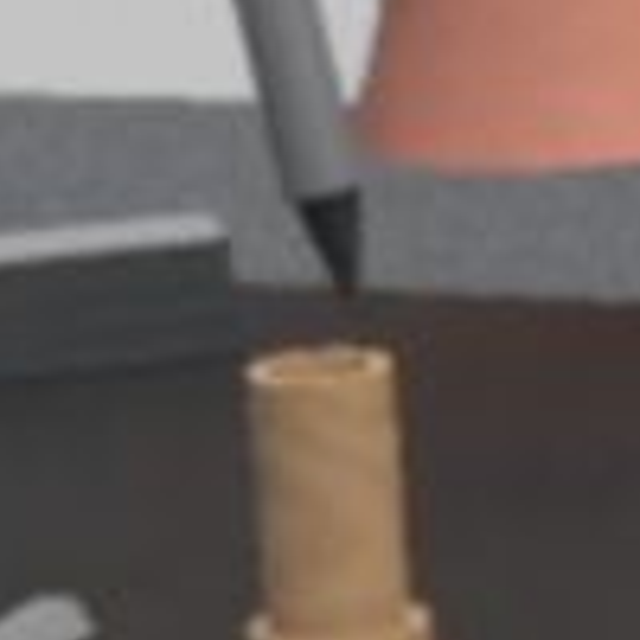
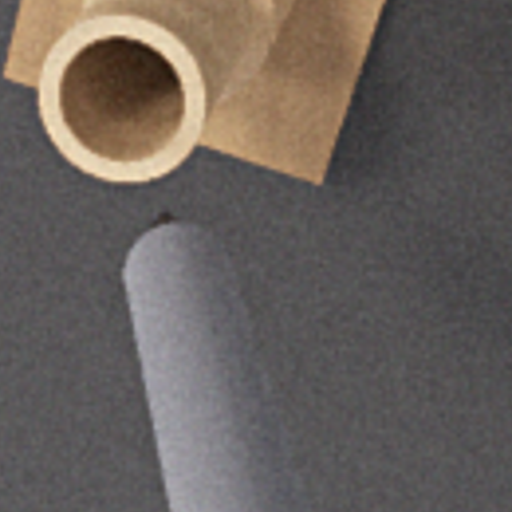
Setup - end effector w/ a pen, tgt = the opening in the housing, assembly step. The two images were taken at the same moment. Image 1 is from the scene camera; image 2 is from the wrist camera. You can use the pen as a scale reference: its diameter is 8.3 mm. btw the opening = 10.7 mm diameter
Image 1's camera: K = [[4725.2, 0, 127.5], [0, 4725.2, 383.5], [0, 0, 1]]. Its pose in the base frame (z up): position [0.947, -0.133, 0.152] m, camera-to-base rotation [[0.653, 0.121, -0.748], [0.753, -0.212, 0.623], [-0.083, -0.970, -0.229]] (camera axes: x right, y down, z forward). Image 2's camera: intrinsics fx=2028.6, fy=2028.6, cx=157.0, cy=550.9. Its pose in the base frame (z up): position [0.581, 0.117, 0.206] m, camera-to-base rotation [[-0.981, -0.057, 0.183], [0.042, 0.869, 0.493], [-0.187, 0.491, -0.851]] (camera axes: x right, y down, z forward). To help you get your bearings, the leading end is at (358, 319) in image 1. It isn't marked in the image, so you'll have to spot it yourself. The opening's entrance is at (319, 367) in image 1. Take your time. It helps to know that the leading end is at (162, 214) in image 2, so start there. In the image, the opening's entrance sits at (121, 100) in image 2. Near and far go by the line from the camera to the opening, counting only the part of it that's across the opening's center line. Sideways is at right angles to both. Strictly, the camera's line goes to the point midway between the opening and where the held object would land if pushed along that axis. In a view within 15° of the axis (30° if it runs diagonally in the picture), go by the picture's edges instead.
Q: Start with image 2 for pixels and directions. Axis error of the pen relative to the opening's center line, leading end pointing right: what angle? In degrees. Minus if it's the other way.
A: -13.9

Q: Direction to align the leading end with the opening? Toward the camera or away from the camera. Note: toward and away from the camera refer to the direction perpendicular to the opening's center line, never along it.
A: toward

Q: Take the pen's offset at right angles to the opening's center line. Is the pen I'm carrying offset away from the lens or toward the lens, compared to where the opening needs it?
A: It's offset away from the lens.

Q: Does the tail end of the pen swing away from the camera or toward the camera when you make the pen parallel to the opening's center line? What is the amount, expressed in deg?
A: away, 8.1°

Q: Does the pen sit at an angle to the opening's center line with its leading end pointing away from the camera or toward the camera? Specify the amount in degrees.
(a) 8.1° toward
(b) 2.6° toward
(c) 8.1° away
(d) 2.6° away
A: c

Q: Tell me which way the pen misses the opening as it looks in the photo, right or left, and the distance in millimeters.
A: Right, 7.7 millimeters

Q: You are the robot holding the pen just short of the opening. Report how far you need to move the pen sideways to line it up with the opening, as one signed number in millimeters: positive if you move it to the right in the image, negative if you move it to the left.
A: -7.7 mm

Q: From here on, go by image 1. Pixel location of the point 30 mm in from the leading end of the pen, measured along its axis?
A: (282, 24)

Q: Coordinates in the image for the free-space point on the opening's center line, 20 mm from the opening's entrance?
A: (303, 164)

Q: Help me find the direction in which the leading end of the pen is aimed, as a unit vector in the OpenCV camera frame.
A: [0.25, 0.97, 0.01]

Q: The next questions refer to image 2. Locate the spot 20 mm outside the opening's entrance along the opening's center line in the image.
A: (66, 182)

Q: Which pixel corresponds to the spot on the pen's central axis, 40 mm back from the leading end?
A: (218, 430)

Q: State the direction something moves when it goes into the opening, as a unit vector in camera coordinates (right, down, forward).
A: [0.19, -0.49, 0.85]

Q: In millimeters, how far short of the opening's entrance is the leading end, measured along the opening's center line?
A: 2.5 mm

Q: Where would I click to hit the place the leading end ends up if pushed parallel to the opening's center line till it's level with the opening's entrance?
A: (167, 204)

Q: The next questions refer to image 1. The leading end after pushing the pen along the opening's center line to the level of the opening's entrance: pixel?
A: (360, 344)
